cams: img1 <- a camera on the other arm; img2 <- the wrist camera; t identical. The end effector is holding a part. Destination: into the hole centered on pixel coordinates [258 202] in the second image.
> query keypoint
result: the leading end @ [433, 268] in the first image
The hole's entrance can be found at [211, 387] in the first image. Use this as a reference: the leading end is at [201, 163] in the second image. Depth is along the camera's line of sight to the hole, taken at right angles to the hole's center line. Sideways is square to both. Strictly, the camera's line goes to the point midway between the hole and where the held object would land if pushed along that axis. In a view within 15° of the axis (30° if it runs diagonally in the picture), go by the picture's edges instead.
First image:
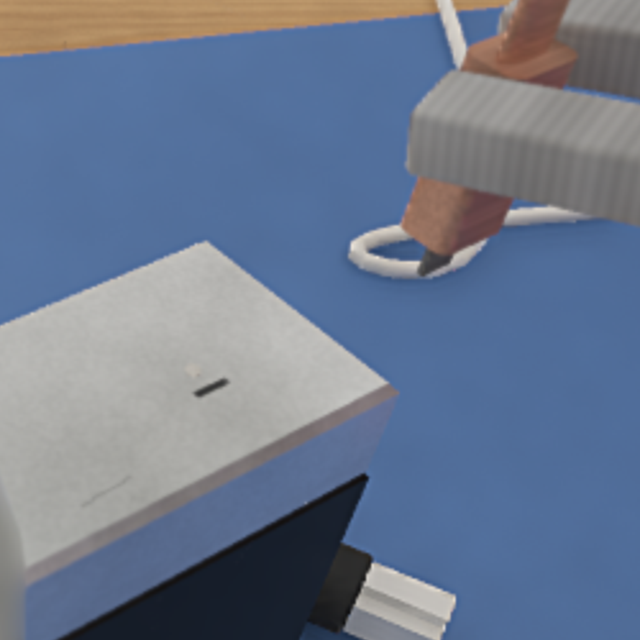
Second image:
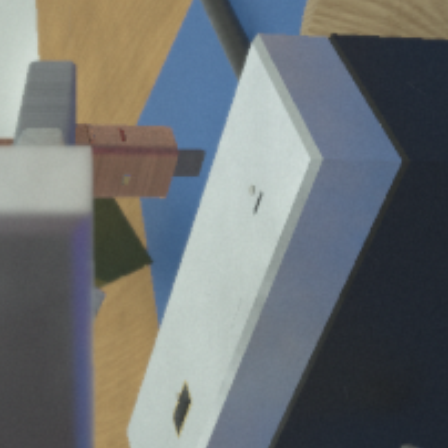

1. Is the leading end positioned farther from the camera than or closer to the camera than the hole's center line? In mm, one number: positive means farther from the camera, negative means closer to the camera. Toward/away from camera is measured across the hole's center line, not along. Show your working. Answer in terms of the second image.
The second image: leading end at [201, 163], hole at [258, 202]
The first image: leading end at [433, 268], hole at [211, 387]
Let g be the gap along the axis, d the offset away from the second image's camera, and s the offset downward in the second image
s ≈ -6.5 mm
In the second image it looks 8.7 mm out along the axis: 0.92 g + 0.38 d + 0.01 s = 8.7
In the first image it looks 20.0 mm across the axis (right is positive): -0.99 d + 0.1 s = 20.0
Solving: g = 18.1 mm, d = -20.9 mm
So: -20.9

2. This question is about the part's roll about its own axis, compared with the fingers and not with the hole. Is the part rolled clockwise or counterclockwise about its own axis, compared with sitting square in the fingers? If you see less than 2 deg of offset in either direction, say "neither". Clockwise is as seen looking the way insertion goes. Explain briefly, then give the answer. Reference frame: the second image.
Across its leading end, its midline runs from [197, 175] to [205, 150]
Square in the fingers, that would run from [199, 178] to [204, 148]
So it's rolled about 17° clockwise
So: clockwise

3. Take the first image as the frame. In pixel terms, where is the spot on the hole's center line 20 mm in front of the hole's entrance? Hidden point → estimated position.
[251, 253]

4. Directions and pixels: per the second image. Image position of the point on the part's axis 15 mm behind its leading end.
[109, 161]

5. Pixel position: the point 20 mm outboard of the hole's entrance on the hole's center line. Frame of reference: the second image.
[151, 200]

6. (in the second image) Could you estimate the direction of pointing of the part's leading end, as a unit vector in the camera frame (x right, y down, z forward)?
[0.98, 0.03, 0.19]

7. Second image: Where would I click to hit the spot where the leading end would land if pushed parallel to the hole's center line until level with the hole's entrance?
[308, 165]

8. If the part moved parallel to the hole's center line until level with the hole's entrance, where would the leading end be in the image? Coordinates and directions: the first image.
[383, 387]
